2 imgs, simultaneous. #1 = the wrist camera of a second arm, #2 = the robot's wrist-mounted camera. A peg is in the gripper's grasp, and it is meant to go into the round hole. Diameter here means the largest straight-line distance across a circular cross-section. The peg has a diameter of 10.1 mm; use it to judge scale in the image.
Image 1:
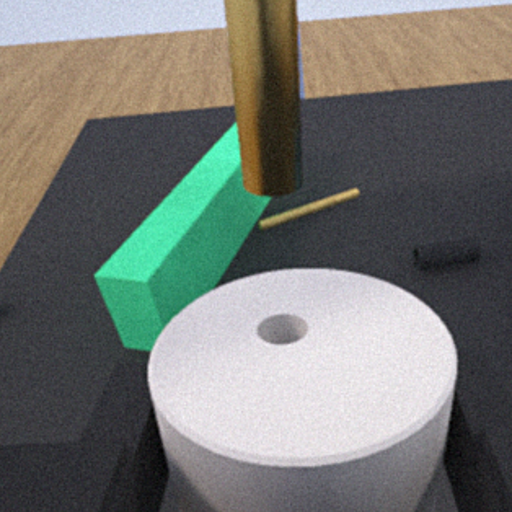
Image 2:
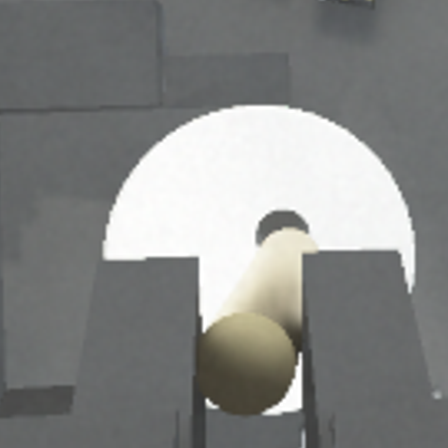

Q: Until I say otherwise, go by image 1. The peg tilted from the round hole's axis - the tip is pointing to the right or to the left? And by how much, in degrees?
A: 0 degrees

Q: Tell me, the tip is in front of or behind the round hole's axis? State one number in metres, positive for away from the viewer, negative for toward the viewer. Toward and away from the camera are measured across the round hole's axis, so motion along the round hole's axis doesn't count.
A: 0.0000

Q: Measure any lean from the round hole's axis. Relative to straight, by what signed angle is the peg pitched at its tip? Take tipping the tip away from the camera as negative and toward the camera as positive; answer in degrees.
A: -6°

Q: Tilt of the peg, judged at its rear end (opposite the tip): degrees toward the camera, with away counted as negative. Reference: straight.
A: 6°
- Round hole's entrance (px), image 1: [282, 328]
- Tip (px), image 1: [273, 182]
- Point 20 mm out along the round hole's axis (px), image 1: [277, 238]
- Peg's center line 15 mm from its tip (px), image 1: [267, 92]
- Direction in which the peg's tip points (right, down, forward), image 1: [-0.01, 0.80, 0.61]
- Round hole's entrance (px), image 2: [282, 236]
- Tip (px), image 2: [289, 260]
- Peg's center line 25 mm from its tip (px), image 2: [277, 289]
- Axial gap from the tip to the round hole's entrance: 0.0305 m
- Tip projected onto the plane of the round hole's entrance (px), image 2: [282, 236]
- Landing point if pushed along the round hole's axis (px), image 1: [282, 328]
